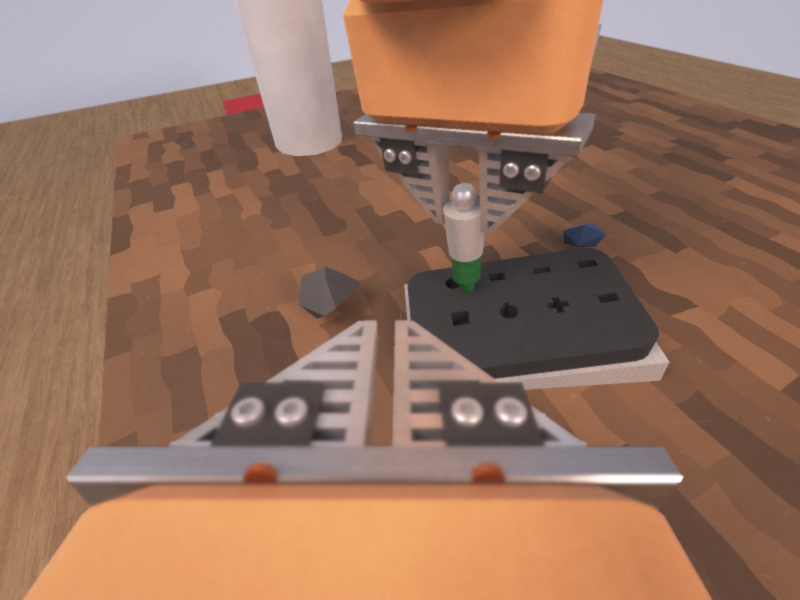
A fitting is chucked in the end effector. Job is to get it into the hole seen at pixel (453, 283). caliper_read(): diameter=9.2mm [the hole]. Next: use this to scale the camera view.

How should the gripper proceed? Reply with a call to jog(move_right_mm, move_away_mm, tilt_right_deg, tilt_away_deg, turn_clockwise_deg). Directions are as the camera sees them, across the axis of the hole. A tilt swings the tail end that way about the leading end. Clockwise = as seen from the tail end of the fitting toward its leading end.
jog(-7.9, 5.8, 0, 0, 0)
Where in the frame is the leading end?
[467, 288]
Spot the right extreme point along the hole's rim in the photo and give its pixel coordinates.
[461, 282]
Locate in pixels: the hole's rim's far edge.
[452, 277]
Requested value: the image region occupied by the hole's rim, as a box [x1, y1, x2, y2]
[445, 277, 461, 288]
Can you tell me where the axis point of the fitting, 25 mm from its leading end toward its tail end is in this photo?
[466, 255]
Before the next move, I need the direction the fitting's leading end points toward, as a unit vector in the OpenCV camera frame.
[0.15, 0.68, 0.72]
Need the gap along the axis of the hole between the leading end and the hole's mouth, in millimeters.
0.7
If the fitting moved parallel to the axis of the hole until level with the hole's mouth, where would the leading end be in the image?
[467, 289]
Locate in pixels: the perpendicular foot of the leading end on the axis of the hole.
[453, 282]
